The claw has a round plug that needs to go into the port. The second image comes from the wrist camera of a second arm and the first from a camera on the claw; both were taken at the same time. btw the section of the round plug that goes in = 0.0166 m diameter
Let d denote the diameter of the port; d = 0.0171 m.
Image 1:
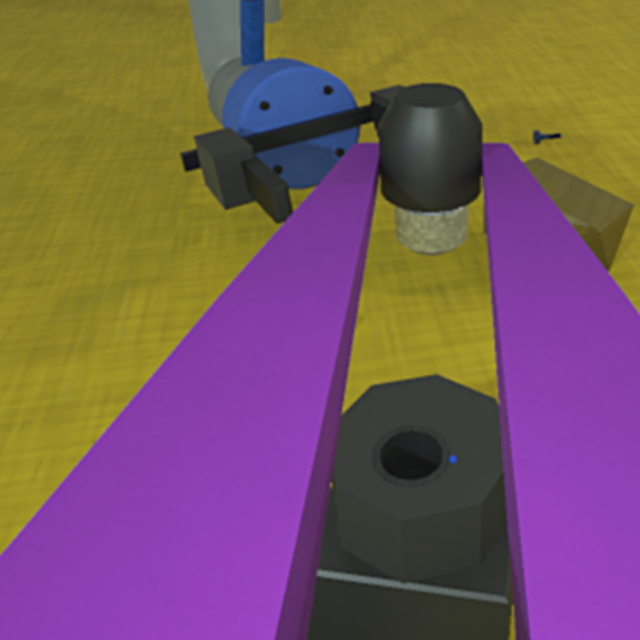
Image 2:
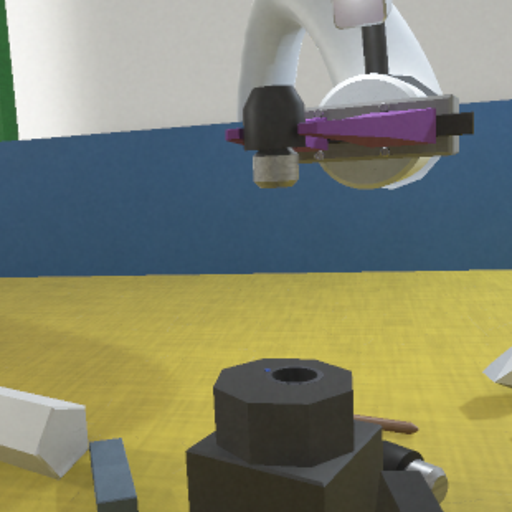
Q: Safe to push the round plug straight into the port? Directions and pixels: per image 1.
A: No. Move the round plug 6 mm left and 6 mm away from the camera. Then push it straight in.
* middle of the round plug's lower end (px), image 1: [431, 242]
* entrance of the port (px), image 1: [411, 454]
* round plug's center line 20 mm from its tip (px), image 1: [431, 163]
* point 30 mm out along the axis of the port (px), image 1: [409, 365]
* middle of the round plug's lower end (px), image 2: [276, 187]
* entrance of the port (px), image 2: [294, 374]
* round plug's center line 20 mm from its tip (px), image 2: [274, 132]
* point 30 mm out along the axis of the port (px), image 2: [291, 296]
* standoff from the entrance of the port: 70 mm
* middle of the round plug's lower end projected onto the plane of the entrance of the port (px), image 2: [283, 368]
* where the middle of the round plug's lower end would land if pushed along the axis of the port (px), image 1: [433, 471]
